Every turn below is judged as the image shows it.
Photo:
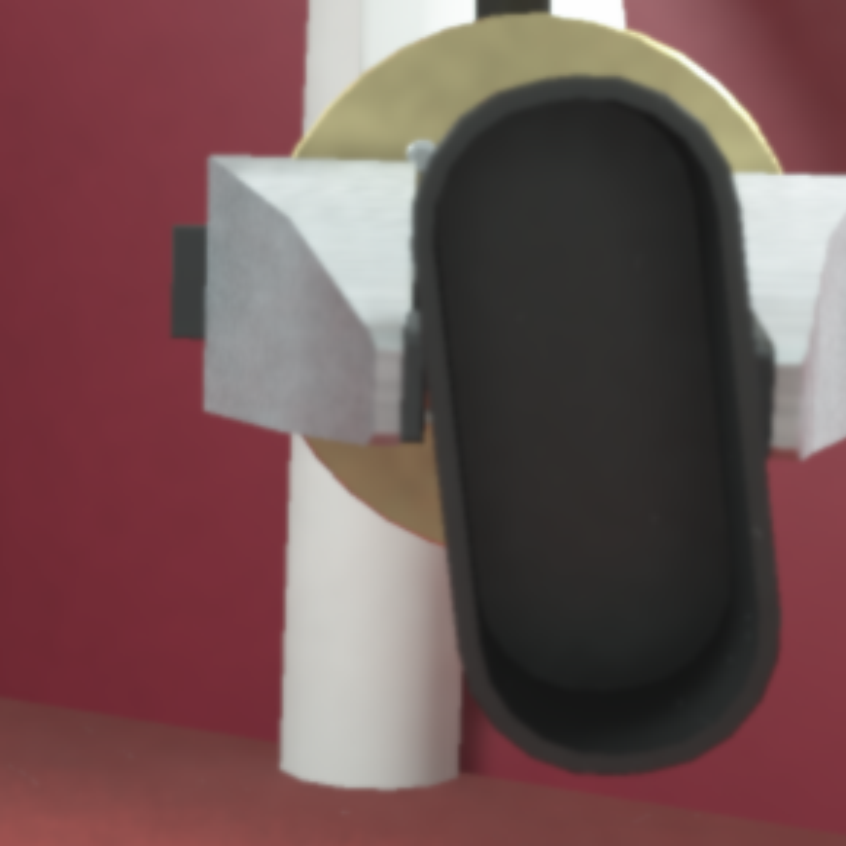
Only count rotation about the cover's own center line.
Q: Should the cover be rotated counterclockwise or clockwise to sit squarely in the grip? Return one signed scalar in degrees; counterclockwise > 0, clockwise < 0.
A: -9
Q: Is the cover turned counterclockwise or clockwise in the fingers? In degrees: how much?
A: counterclockwise, 9 deg
